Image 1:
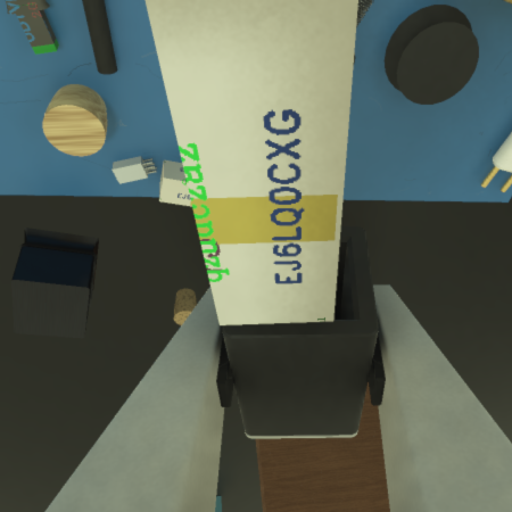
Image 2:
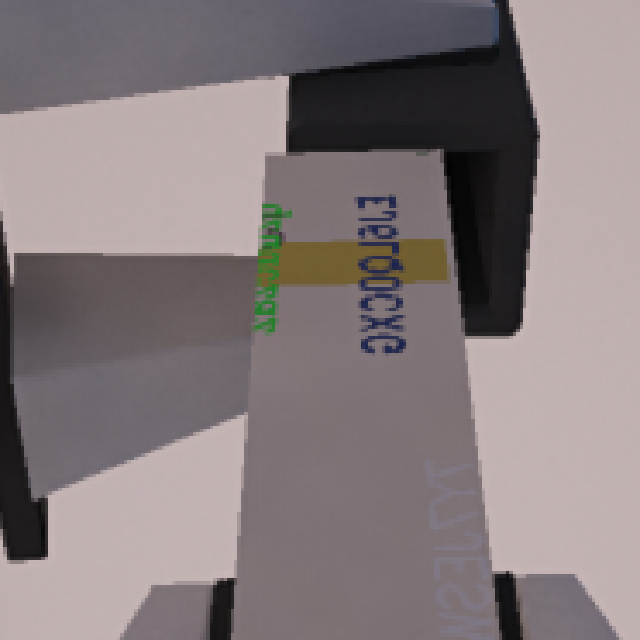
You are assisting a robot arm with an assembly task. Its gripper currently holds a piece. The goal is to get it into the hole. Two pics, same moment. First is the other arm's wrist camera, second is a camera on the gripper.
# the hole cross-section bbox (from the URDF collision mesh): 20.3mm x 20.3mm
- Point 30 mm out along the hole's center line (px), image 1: (298, 148)
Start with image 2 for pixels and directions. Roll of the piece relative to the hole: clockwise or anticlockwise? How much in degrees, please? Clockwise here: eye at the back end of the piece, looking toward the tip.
2 degrees anticlockwise
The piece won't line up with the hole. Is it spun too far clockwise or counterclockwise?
It's spun 2° too far counterclockwise.
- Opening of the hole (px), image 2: (409, 235)
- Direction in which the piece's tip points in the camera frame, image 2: [-0.01, -0.66, 0.75]
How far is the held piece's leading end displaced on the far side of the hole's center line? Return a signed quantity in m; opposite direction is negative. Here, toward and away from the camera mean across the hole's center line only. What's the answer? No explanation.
-0.0047
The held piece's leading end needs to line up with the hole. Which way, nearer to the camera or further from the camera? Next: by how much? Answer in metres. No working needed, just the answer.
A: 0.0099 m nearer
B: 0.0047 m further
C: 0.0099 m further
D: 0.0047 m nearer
B
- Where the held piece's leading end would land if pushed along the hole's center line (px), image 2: (354, 202)
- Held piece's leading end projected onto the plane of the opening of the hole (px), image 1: (277, 302)
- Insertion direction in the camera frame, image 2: [-0.01, -0.66, 0.75]
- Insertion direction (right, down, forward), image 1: [0.00, 0.64, 0.77]
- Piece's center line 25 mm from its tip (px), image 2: (358, 351)
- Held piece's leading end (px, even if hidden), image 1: (276, 281)
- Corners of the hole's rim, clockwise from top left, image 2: (323, 155), (500, 155), (489, 309), (324, 309)
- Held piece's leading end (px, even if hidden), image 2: (355, 229)
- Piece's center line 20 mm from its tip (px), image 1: (270, 196)
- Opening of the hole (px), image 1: (299, 275)
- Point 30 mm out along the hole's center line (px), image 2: (420, 379)
